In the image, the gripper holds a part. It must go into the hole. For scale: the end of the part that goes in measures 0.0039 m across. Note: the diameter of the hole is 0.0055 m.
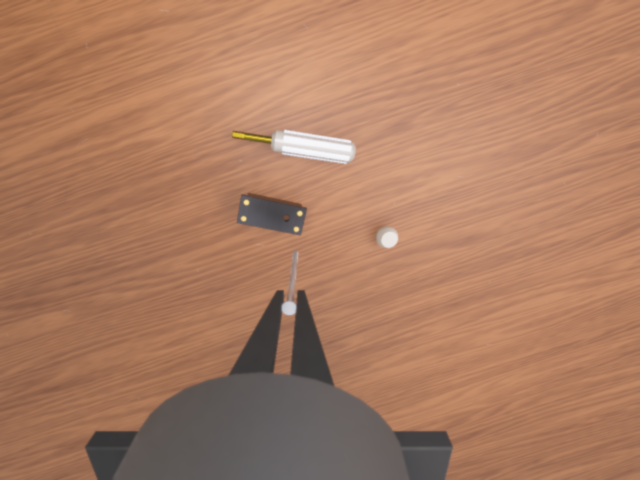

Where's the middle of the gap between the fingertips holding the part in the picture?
[290, 293]

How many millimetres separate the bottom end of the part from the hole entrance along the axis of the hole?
Unclear from nearly end-on: roughly 26 to 55 mm. A look from the side would settle it.

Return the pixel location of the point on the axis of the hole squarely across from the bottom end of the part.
[286, 231]

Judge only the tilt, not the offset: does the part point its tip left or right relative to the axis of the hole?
right

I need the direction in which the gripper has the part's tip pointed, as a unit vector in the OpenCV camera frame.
[0.00, -0.38, 0.93]

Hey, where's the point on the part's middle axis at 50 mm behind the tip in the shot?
[292, 282]

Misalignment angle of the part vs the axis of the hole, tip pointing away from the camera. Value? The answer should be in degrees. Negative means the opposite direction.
-4

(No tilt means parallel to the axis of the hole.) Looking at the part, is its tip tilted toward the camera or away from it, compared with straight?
toward

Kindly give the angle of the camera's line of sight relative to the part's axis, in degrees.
24°

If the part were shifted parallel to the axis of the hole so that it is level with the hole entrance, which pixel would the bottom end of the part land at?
[294, 234]

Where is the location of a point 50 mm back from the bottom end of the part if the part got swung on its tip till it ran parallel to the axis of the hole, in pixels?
[298, 277]

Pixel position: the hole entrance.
[286, 218]

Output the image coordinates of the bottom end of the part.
[296, 250]

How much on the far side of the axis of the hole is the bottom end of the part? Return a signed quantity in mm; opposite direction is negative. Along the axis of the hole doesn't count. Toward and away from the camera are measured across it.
15.6

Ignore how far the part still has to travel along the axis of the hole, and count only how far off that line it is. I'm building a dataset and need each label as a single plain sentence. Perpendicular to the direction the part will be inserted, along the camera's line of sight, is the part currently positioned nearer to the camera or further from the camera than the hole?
It is positioned further from the camera.

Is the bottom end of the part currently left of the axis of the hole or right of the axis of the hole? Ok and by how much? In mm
right, 6.5 mm

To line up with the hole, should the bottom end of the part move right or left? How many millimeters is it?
left, 6.5 mm
